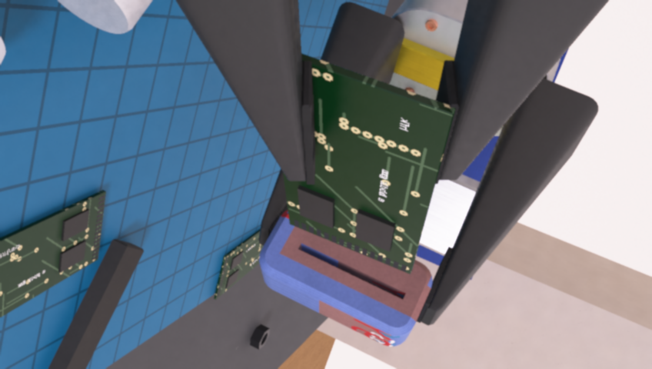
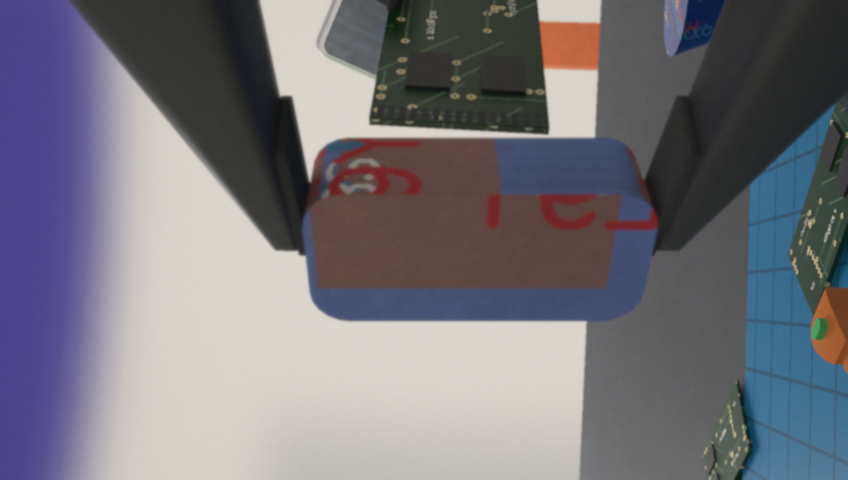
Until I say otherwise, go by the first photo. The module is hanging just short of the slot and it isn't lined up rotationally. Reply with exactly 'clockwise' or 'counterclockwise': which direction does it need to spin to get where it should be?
clockwise
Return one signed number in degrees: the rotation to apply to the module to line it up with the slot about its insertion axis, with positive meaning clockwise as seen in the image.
1.8
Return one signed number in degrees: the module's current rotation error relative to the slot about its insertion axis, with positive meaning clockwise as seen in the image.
-1.8
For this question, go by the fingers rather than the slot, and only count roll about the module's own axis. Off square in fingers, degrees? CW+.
+24.8°
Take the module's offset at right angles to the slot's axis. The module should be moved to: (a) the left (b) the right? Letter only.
b
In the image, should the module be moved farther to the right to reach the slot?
Yes
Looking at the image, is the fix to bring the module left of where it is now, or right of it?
The fix is to bring it right.
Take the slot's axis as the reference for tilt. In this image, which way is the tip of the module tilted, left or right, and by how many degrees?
Right, 1.9 degrees
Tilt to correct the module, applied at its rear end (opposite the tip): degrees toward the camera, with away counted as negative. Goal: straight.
4.5°
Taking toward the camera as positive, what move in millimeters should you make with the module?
-1.7 mm
